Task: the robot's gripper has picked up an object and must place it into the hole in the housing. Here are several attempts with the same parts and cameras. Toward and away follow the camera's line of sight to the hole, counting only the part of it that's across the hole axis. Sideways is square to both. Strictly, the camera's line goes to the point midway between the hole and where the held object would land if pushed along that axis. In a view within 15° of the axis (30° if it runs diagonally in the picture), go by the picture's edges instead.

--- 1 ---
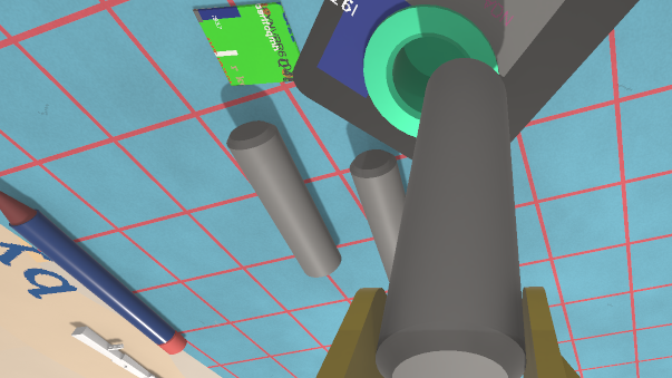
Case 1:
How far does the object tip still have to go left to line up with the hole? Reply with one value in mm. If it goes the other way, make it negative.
+7
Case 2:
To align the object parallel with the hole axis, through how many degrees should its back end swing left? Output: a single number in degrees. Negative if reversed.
0.0
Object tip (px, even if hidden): (466, 94)

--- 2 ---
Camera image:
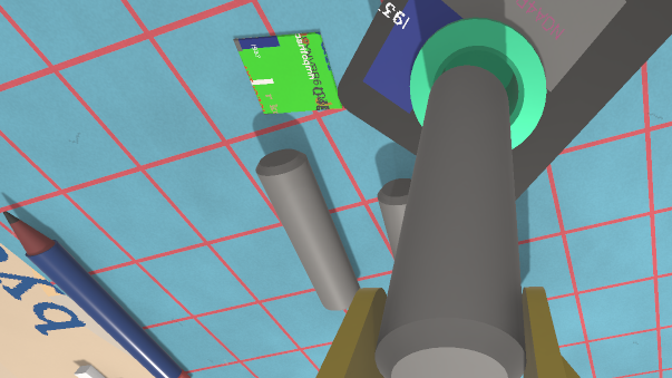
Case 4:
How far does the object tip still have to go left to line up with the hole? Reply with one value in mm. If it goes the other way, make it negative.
-2
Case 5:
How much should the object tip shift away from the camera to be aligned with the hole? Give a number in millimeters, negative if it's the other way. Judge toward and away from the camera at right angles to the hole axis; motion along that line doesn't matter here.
-1
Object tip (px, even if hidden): (469, 101)

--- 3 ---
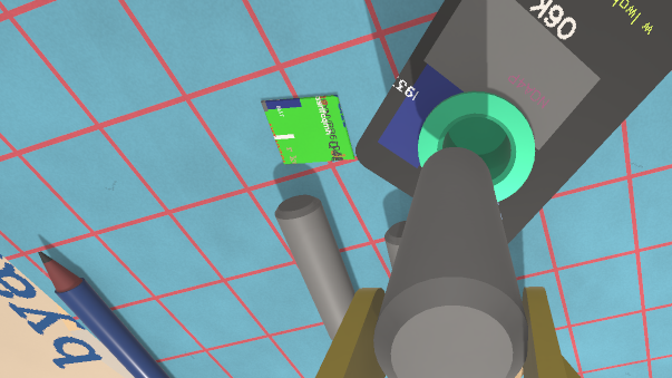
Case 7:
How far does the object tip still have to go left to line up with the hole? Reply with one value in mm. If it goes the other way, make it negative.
-4
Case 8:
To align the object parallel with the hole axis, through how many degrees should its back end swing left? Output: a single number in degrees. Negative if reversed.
+2.1
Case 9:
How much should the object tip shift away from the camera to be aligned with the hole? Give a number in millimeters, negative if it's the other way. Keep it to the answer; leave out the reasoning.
-3
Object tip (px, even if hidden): (455, 181)

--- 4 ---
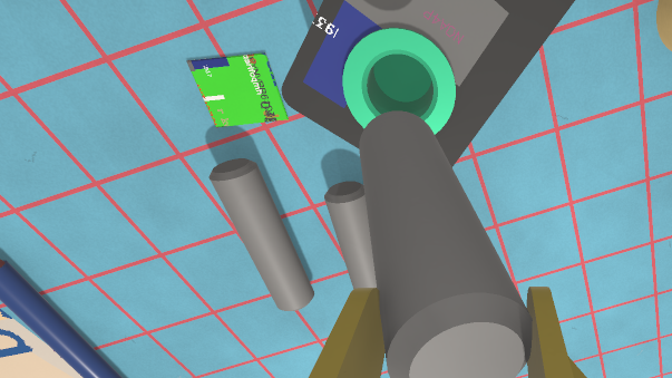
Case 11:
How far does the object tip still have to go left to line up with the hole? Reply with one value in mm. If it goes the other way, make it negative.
+1
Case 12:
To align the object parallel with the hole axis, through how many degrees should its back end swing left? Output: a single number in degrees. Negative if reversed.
+8.8
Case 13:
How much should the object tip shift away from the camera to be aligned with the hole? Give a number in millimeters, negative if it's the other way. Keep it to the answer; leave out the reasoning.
-4
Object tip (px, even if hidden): (398, 146)

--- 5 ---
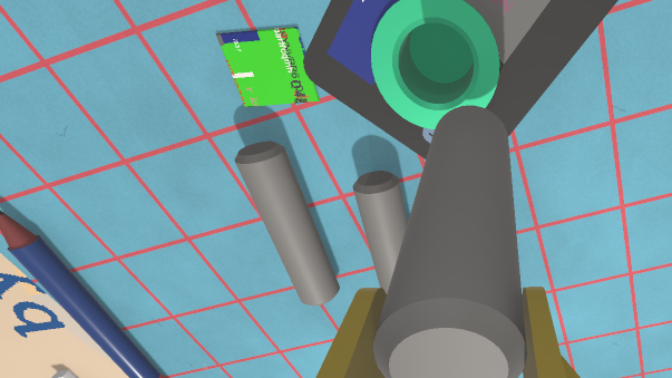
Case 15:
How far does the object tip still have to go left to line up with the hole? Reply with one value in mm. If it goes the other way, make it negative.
+10
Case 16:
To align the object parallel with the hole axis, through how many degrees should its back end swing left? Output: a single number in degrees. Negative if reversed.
-0.6
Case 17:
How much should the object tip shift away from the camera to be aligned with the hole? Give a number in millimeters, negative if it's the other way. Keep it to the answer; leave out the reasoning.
-10
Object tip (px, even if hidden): (471, 140)

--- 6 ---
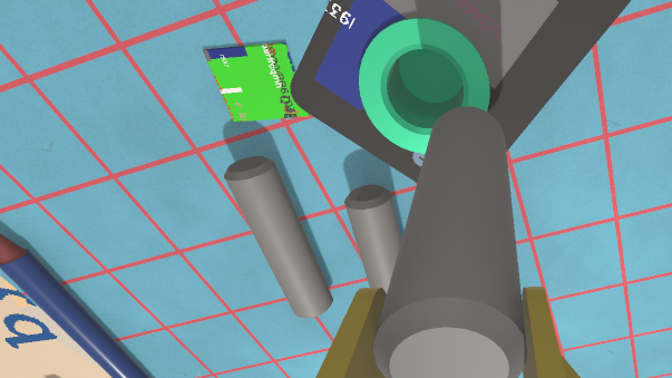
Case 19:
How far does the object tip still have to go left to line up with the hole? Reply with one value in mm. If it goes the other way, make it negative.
+11
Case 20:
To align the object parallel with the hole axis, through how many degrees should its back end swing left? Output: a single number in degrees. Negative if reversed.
-0.6
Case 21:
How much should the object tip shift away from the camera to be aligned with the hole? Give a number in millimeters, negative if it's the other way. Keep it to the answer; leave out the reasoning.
-6
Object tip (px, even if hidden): (468, 141)

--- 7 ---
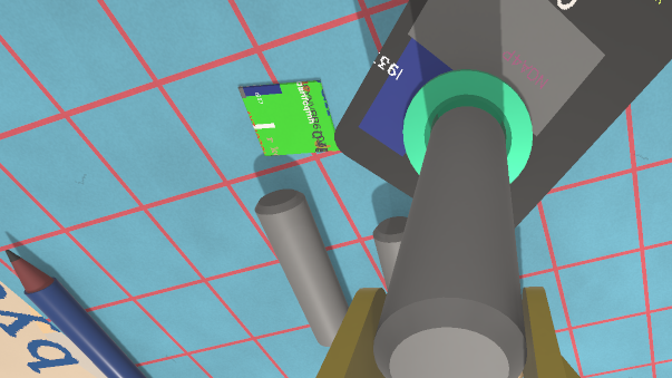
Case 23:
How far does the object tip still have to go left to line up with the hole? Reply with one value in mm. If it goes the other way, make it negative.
0
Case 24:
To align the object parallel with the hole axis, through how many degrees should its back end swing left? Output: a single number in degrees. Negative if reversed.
0.0
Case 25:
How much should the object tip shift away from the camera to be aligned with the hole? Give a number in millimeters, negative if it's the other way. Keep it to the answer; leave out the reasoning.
0
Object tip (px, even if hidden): (468, 141)

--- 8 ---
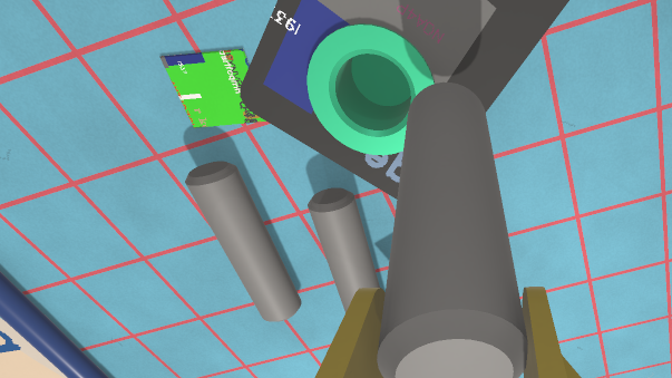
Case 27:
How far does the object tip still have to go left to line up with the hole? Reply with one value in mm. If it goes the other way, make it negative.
+16
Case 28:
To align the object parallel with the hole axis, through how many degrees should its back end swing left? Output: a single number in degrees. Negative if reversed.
+3.5
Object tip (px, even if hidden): (447, 118)
